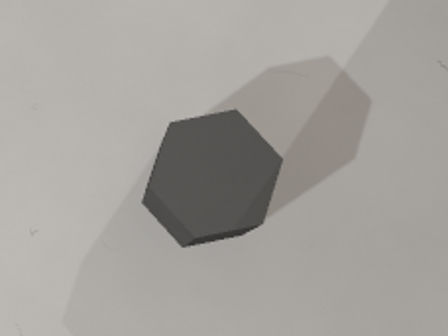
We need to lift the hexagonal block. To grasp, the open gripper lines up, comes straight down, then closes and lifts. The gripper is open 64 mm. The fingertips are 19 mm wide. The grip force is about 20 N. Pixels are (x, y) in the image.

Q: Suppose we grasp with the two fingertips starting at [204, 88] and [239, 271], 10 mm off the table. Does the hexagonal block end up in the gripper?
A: Yes.
